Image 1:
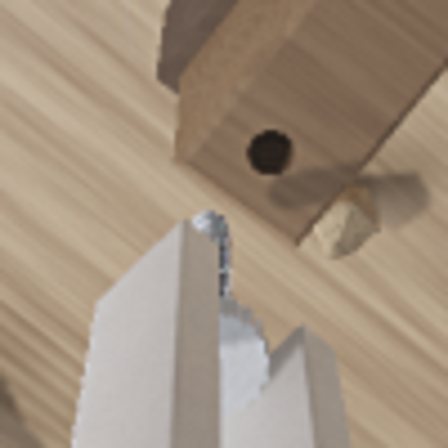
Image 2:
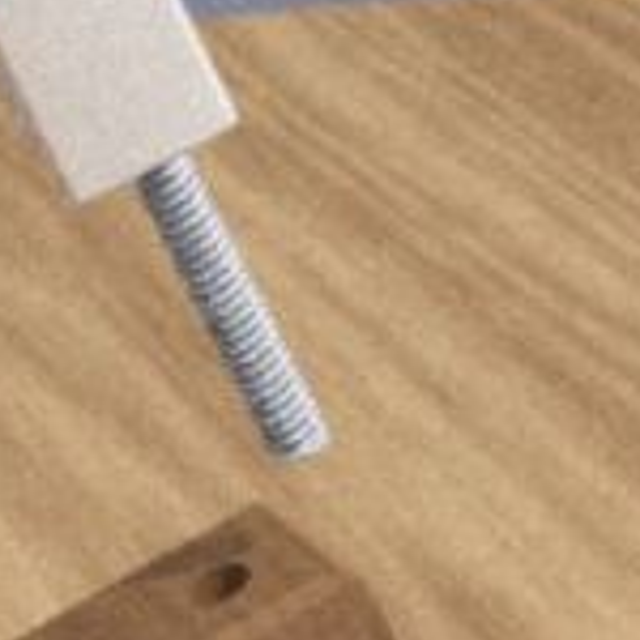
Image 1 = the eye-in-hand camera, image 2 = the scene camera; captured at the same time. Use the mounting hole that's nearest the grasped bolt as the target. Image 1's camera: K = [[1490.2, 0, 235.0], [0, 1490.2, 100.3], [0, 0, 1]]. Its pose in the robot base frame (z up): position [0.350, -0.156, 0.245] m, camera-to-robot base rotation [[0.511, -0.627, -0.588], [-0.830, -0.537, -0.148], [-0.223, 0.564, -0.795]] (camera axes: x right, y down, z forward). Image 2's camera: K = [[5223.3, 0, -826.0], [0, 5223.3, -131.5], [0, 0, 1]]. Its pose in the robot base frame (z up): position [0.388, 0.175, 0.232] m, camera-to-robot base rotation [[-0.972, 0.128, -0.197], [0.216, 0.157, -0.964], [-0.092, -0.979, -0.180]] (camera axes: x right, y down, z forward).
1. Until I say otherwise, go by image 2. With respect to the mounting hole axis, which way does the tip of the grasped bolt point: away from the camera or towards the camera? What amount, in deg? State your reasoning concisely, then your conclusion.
If it were straight, the grasped bolt would be seen about 66° from end-on
It's seen about 67° from end-on
Its tail end leans 67 - 66 = 1° away from the camera, so its tip points towards the camera
=> 1° towards
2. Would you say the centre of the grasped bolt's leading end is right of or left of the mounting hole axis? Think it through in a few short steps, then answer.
Tip at (300, 447), mounting hole at (214, 586)
Gap along the axis ≈ 7.3 mm
Pushed straight in, it lands at (340, 525)
Its miss has a component of 139.5 px right
Scale that way ≈ 12.94 px/mm
Offset = 139.5 / 12.94 = 10.8 mm
=> right
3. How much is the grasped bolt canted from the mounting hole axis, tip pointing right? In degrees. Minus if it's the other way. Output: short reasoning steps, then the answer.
Tip at (300, 447)
20 mm back along its center line: (190, 229)
If it were straight, that would be at (191, 229)
The difference has a component of 0.1 px left
At about 13.17 px/mm, that's 0.1 / 13.17 = 0.0 mm
Its tail end leans asin(0.0 / 20) = 0° that way
=> 0
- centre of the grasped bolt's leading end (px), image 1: (209, 228)
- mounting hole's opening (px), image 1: (271, 153)
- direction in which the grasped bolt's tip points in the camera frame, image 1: [-0.02, -0.30, 0.96]
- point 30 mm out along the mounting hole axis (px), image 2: (49, 263)
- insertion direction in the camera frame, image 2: [0.47, 0.86, 0.22]
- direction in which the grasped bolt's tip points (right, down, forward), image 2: [0.47, 0.86, 0.21]
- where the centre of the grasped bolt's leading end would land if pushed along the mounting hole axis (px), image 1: (209, 207)
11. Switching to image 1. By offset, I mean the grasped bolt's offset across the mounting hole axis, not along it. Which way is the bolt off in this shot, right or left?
It's off to the left.
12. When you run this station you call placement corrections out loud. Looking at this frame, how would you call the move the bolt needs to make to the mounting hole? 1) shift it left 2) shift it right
2
